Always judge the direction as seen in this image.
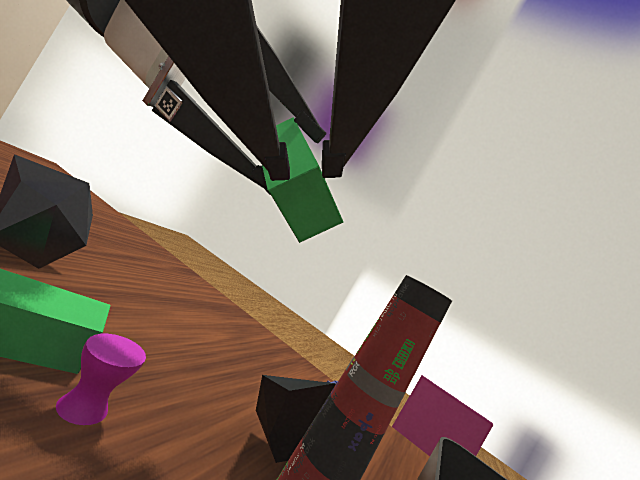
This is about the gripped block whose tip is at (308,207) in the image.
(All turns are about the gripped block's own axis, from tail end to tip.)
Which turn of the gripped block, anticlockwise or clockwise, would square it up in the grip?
Anticlockwise
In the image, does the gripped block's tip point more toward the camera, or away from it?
Toward
